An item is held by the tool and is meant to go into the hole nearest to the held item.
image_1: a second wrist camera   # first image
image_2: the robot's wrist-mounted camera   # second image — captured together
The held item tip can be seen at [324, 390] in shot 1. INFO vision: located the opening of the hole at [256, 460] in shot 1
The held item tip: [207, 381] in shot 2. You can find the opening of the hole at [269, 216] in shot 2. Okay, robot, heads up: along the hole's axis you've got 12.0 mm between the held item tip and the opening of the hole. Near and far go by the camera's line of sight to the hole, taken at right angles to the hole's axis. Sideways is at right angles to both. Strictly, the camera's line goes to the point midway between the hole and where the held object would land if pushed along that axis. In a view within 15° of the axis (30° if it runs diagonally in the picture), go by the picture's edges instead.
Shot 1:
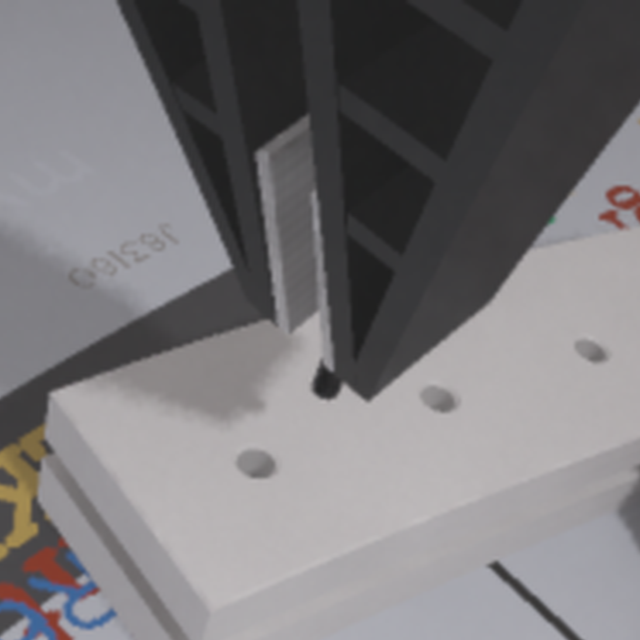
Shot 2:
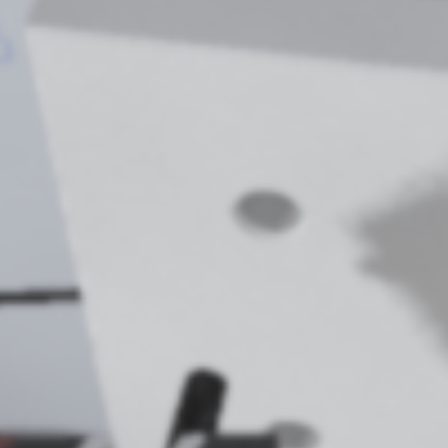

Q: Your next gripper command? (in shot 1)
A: Move the item 4.1 mm left and 1.4 mm toward the camera. Then push it straight in.
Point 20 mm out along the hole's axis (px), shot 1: [301, 331]
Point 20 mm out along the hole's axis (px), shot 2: [209, 444]
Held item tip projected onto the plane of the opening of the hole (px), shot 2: [243, 250]
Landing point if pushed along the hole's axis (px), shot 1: [296, 463]
